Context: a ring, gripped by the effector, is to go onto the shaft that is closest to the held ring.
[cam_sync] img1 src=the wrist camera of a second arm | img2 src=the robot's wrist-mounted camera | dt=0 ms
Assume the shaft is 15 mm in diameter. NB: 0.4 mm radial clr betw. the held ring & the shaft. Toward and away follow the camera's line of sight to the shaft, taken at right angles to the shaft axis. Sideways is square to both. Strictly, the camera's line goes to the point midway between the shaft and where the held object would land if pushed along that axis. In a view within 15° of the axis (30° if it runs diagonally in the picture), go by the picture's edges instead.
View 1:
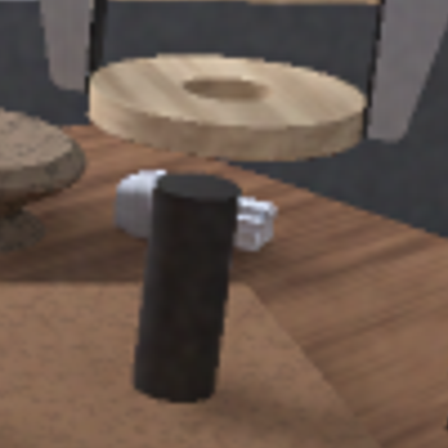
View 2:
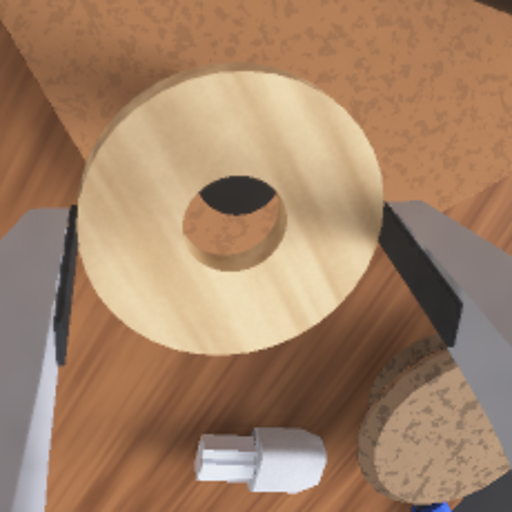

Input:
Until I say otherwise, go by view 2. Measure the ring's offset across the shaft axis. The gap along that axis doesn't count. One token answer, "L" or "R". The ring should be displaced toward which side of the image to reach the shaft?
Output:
R
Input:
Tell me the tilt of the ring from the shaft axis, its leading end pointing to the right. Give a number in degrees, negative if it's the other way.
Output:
-2
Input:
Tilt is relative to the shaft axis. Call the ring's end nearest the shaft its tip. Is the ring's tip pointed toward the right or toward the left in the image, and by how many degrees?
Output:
Toward the left, 2°
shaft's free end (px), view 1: (197, 185)
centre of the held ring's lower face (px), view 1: (225, 121)
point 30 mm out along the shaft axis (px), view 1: (216, 13)
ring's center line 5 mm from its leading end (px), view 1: (227, 93)
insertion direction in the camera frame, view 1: [-0.06, 0.96, 0.26]
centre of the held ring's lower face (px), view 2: (228, 209)
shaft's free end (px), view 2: (239, 175)
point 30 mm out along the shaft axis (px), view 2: (272, 257)
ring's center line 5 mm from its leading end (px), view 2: (234, 223)
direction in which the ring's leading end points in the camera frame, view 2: [-0.07, -0.32, 0.95]
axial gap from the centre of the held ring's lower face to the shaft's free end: 11 mm
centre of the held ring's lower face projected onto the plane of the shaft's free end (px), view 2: (219, 181)
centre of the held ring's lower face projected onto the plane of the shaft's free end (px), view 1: (217, 186)
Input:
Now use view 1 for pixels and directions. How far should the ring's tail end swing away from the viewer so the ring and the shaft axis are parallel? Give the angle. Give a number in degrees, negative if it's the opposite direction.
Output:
0
